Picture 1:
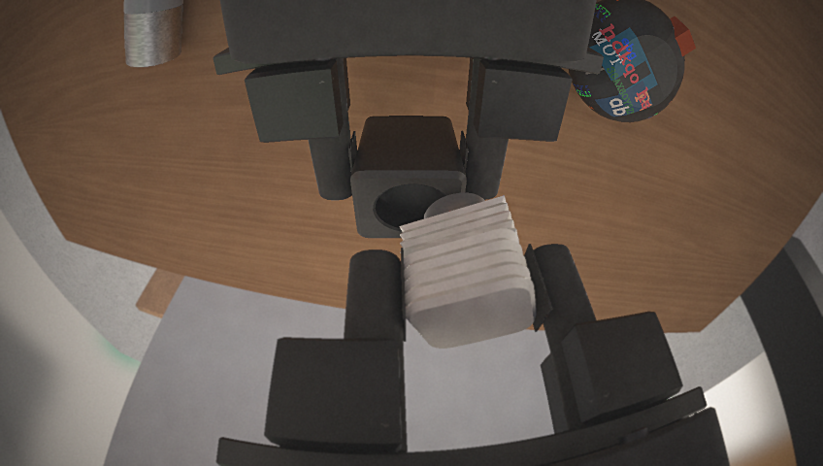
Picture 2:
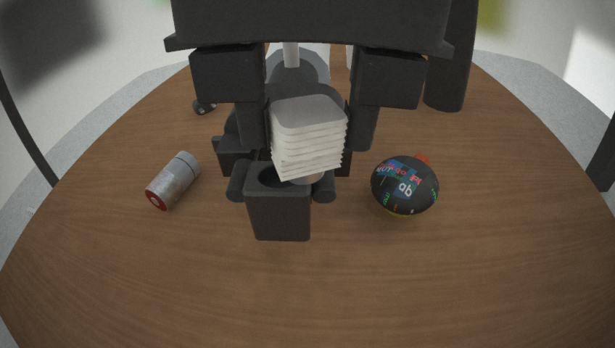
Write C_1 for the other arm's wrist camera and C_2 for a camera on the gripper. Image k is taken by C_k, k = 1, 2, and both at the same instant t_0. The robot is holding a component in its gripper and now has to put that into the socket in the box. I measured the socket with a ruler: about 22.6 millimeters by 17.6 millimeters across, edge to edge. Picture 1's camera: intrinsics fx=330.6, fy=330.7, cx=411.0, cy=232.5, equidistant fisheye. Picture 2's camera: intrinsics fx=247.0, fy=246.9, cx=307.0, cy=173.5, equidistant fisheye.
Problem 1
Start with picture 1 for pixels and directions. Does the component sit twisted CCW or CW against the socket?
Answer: It sits twisted 21° CCW.
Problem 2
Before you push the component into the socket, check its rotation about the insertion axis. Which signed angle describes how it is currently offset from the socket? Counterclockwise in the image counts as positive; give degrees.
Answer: +21°
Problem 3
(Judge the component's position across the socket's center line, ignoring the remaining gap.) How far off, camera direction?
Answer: 1.7 mm too far from the camera.
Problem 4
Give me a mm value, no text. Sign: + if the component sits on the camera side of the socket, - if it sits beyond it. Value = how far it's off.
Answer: -1.7
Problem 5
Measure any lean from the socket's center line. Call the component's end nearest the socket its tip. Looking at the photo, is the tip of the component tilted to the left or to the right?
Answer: To the left.
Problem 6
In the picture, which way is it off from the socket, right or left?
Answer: right
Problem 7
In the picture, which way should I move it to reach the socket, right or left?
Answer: left
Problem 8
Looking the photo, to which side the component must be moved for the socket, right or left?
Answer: Left
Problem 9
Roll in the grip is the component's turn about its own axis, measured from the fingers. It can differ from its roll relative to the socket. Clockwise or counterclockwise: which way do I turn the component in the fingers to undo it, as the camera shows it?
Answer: clockwise
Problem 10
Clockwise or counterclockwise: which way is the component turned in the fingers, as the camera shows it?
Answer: counterclockwise
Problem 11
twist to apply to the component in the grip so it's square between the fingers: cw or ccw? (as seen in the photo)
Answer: cw
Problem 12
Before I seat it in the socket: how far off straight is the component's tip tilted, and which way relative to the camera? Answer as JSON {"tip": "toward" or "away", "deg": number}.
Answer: {"tip": "toward", "deg": 4}
